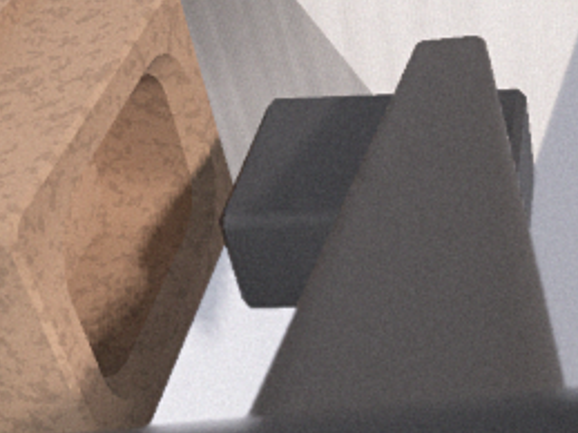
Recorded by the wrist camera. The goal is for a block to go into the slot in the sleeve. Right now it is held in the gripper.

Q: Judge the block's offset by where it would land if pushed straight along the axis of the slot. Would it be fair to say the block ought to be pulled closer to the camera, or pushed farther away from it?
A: pulled
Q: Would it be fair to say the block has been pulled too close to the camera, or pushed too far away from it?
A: pushed
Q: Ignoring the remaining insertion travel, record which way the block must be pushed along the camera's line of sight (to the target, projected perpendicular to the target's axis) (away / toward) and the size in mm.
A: Toward, 2.9 mm
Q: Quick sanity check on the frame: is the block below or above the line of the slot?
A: Above
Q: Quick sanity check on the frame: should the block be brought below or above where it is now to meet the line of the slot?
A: Below
